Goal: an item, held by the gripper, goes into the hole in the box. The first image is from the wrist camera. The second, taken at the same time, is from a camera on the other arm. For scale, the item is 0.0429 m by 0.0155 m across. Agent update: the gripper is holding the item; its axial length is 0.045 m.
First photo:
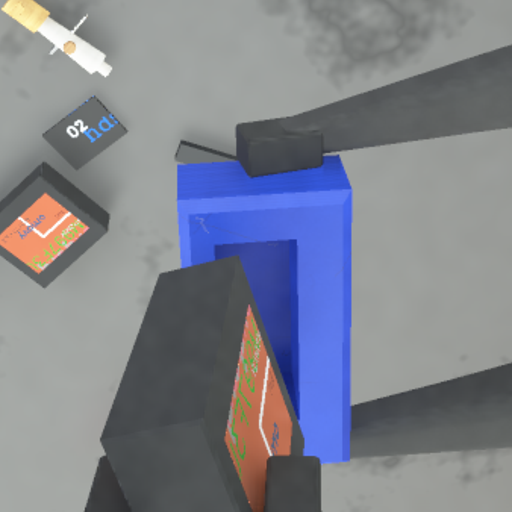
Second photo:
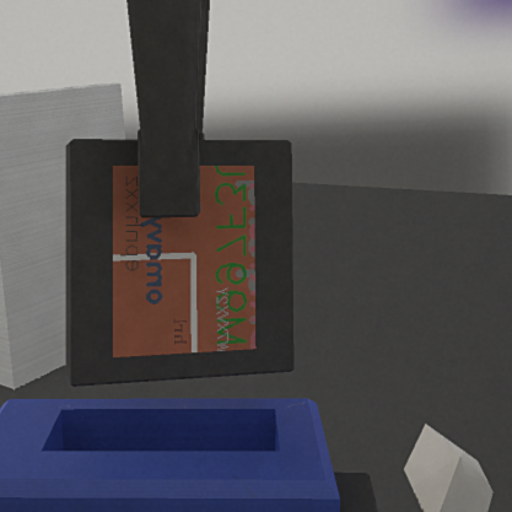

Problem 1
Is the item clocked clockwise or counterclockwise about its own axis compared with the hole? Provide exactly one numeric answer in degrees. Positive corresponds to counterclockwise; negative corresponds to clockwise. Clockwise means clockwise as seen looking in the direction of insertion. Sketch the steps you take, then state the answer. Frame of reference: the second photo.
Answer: Across its leading end, its midline runs from (71, 376) to (278, 363)
Matched to the hole, that would run from (73, 369) to (283, 370)
So it's rolled about 16° counterclockwise
Answer: +16
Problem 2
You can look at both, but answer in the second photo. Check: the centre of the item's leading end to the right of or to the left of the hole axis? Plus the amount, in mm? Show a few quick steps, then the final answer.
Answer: Leading end at (177, 369), hole at (163, 428)
Gap along the axis ≈ 9.7 mm
Pushed straight in, it lands at (179, 415)
Its miss has a component of 15.7 px right
Scale that way ≈ 5.1 px/mm
Offset = 15.7 / 5.1 = 3.1 mm
Answer: 3.1 mm right
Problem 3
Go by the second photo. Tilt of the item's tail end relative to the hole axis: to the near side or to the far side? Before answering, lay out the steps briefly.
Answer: Leading end at (177, 369)
20 mm back along its center line: (177, 268)
If it were straight, that would be at (175, 271)
The difference has a component of 4.7 px to the far side
At about 1.44 px/mm, that's 4.7 / 1.44 = 3.3 mm
Its tail end leans asin(3.3 / 20) = 9° that way, so its leading end points to the near side
Answer: Far side
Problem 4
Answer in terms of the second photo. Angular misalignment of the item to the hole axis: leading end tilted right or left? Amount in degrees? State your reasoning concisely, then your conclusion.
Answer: Leading end at (177, 369)
20 mm back along its center line: (177, 268)
If it were straight, that would be at (175, 271)
The difference has a component of 2.6 px right
At about 5.09 px/mm, that's 2.6 / 5.09 = 0.5 mm
Its tail end leans asin(0.5 / 20) = 1° that way, so its leading end points left
Answer: 1° left
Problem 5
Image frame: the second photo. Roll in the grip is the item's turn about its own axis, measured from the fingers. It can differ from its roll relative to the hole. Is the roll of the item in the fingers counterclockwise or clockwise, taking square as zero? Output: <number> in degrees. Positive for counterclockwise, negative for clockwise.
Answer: +16
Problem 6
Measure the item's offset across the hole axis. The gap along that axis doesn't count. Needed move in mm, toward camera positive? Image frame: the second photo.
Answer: 5.1 mm
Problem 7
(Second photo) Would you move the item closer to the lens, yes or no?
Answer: Yes
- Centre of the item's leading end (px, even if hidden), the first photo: (234, 357)
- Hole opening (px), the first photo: (258, 336)
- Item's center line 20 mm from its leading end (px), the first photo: (221, 428)
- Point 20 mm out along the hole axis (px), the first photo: (267, 401)
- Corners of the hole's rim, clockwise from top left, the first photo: (214, 244), (297, 239), (299, 419), (223, 426)
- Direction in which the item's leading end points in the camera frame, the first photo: [0.06, -0.33, 0.94]
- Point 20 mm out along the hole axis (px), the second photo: (160, 329)
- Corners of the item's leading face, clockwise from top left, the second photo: (68, 367), (267, 355), (290, 371), (73, 386)
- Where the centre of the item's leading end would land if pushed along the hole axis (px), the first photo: (232, 327)
